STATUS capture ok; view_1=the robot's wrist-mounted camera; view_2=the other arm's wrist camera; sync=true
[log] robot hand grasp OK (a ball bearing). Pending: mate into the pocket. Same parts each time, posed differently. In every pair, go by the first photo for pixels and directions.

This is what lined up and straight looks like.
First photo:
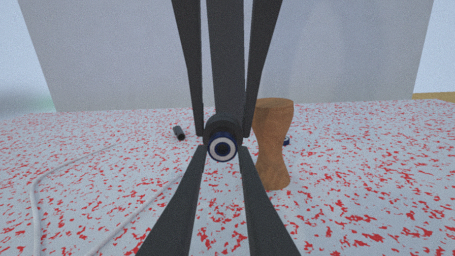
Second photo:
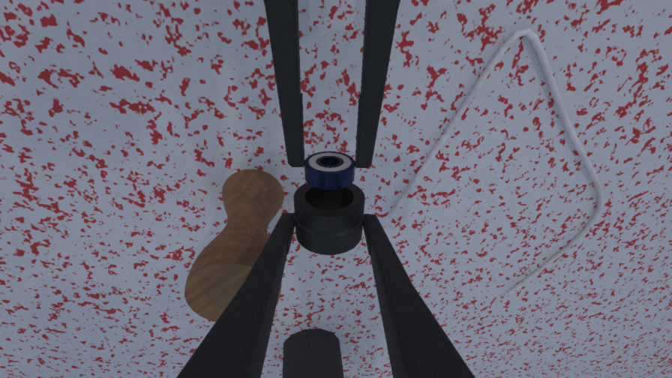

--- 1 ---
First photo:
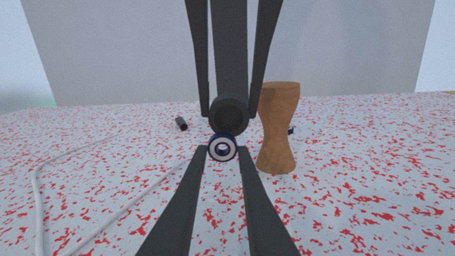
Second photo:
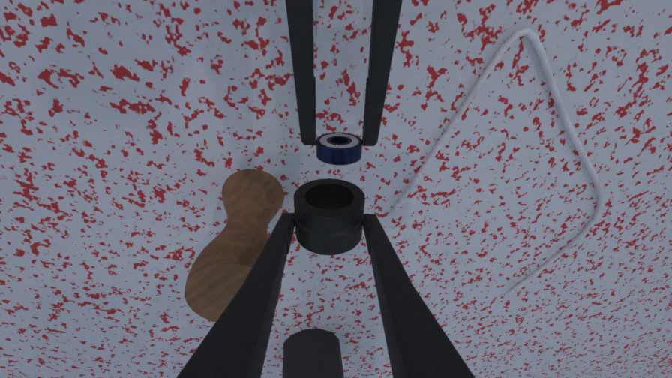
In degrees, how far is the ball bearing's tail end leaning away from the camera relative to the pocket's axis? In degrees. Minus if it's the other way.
0
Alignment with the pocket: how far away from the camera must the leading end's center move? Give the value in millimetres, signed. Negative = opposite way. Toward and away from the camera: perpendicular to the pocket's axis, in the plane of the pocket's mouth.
-17

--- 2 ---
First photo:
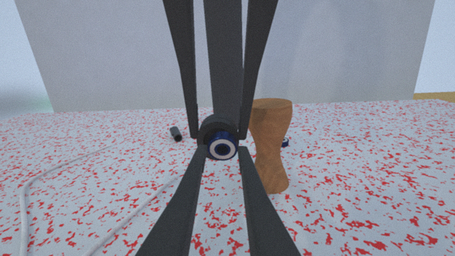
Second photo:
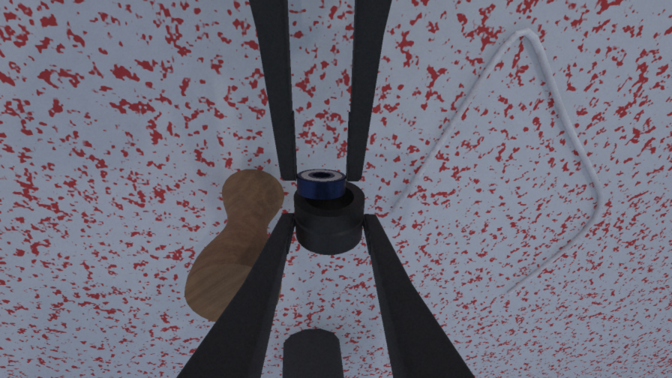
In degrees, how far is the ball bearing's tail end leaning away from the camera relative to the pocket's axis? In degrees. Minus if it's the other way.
13
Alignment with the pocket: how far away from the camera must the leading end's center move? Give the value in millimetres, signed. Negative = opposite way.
0

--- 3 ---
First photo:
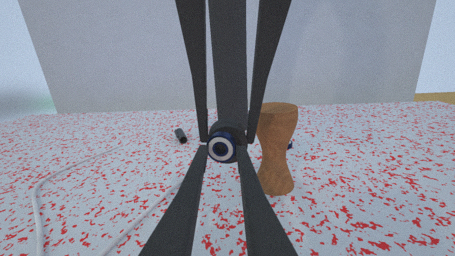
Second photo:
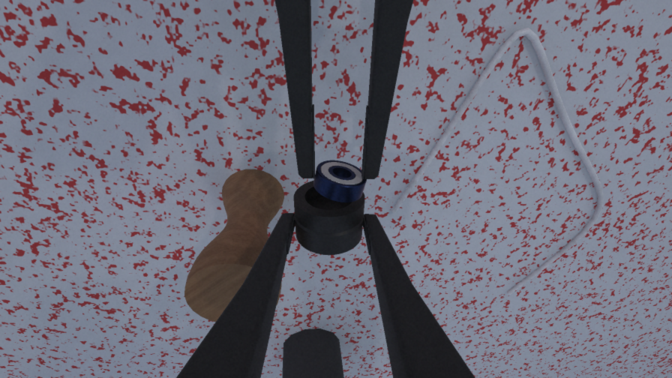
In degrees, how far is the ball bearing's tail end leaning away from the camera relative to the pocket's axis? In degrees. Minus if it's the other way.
-1
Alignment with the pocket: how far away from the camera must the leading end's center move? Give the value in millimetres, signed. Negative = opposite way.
4
